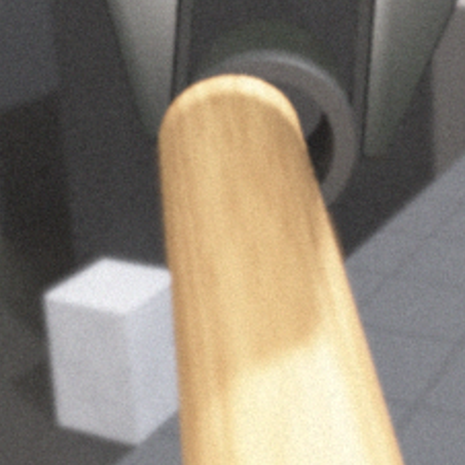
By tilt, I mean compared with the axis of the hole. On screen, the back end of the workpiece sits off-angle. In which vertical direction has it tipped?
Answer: Down
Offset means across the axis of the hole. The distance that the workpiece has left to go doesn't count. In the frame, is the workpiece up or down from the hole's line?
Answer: It's up from the line in the frame.
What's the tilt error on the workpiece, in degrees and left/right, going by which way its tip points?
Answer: 8° left
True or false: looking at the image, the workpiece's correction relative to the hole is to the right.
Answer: True
